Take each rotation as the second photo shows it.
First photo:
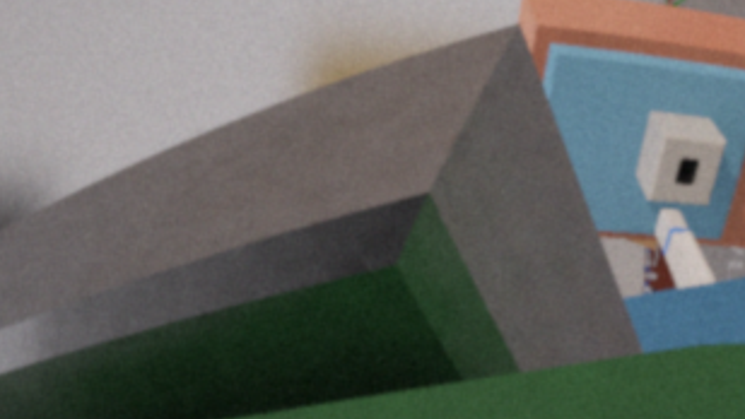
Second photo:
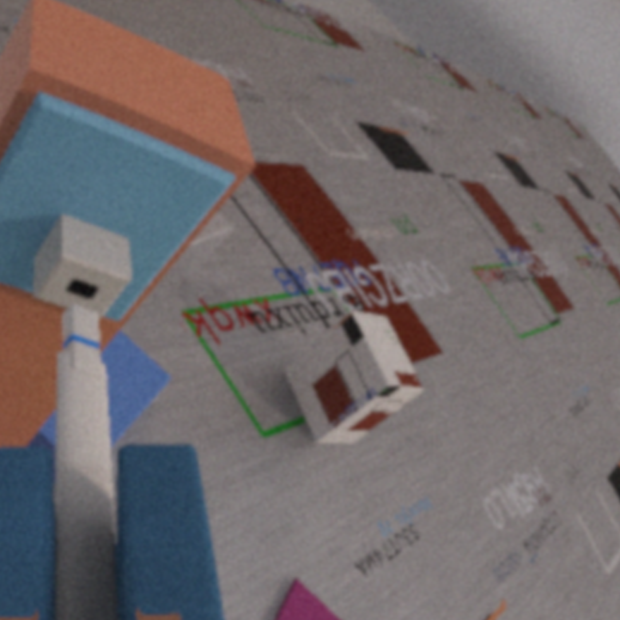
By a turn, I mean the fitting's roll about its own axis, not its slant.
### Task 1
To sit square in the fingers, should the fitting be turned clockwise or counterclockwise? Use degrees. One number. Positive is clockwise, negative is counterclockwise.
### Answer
-29
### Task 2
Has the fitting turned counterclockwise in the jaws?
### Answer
No
